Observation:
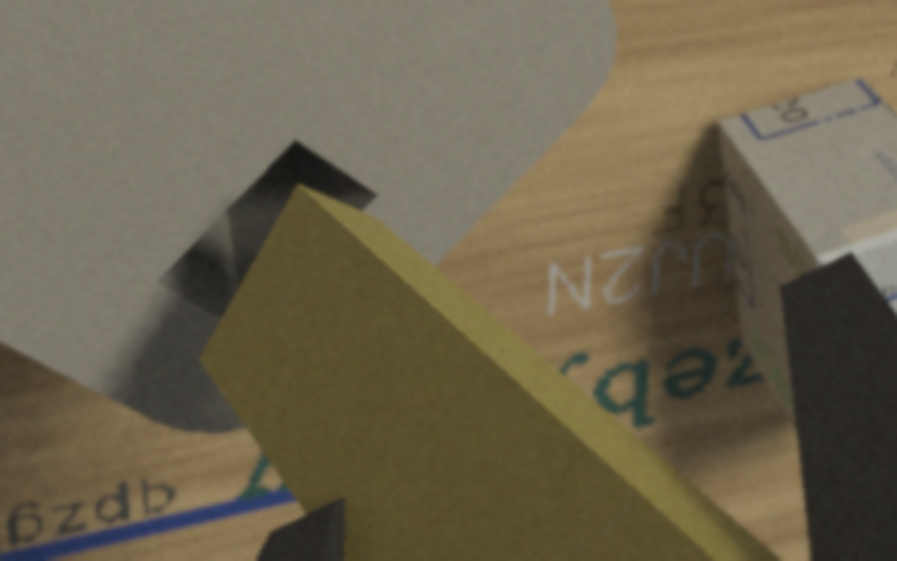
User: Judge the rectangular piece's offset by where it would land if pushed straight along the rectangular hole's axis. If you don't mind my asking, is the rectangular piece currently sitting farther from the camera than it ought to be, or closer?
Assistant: closer
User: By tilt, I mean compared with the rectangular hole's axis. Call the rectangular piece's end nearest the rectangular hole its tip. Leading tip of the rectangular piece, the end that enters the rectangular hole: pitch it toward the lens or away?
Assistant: Toward the lens
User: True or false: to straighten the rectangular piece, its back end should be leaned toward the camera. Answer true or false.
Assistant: false
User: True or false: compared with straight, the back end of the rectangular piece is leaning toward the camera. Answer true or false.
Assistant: true
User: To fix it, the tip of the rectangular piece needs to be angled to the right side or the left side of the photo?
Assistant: It needs to be angled to the right side.
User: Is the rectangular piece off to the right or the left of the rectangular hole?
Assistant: It's off to the right.
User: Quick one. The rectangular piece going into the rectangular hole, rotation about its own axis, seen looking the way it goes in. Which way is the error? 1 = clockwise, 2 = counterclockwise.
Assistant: 2
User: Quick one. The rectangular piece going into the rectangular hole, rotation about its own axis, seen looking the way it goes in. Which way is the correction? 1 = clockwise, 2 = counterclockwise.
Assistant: 1
